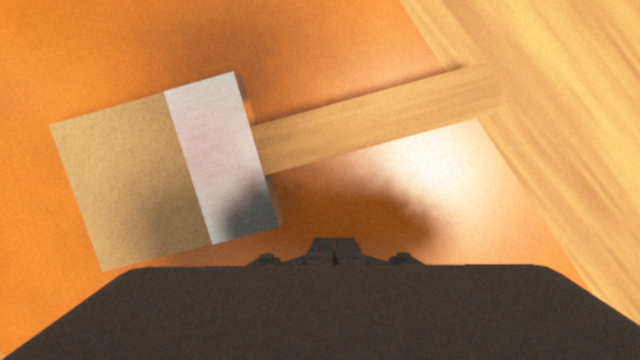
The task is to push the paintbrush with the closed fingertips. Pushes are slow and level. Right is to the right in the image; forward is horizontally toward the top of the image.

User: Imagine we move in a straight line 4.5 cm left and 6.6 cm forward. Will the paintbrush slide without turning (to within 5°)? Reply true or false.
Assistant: false

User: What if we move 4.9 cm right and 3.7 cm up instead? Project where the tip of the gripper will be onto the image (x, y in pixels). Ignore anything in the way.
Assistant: (508, 310)
